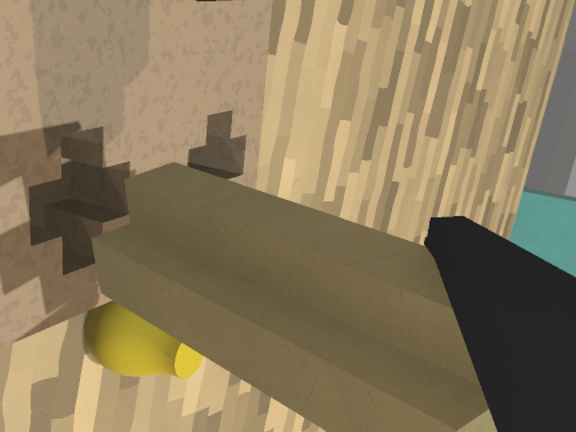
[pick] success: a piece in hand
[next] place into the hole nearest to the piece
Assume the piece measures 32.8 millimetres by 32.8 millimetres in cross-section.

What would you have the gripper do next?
Tilt the piece's back end 5° up in the image and 15° away from the camera, pivoting on its tip. Roll it 10° clockwise, as seen from its back end. Shift the piece 3.6 mm up in the image and 1.4 mm toward the camera. Then slide it straight in.
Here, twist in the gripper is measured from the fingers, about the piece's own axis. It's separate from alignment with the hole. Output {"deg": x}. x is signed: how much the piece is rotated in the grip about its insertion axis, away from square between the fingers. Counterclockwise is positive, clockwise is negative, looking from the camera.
{"deg": 2}
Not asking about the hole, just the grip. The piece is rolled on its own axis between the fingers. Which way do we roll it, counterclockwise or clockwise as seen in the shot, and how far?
Clockwise, 2°
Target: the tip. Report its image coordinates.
(158, 240)
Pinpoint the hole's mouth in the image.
(82, 201)
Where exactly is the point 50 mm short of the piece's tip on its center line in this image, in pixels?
(323, 318)
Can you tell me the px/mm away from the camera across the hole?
2.8
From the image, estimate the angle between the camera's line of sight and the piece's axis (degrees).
40°
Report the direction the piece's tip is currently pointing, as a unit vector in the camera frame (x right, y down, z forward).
[-0.57, -0.34, 0.75]
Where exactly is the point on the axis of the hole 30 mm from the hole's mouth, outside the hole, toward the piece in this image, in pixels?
(182, 230)
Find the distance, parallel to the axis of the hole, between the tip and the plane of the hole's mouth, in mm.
23.5 mm
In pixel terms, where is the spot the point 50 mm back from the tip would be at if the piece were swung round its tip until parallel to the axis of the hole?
(366, 304)
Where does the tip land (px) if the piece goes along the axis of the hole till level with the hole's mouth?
(82, 217)
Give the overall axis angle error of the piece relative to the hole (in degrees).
15°
